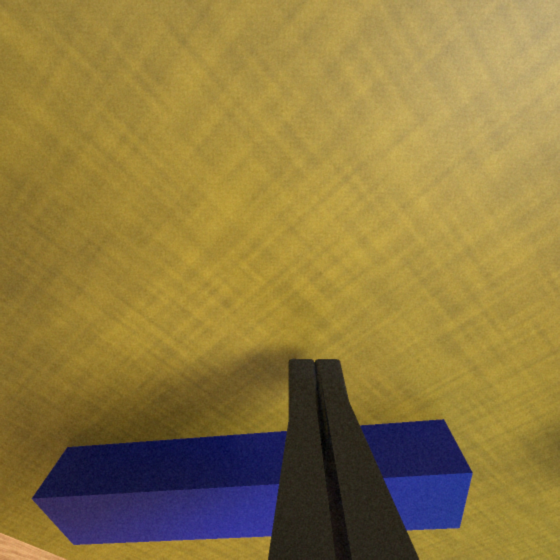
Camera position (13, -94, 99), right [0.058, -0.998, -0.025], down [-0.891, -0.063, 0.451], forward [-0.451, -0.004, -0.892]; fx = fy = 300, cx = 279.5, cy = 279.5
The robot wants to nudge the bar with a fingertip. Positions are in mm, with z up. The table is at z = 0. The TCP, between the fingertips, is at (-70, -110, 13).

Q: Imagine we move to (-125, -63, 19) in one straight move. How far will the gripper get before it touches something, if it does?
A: About 61 mm
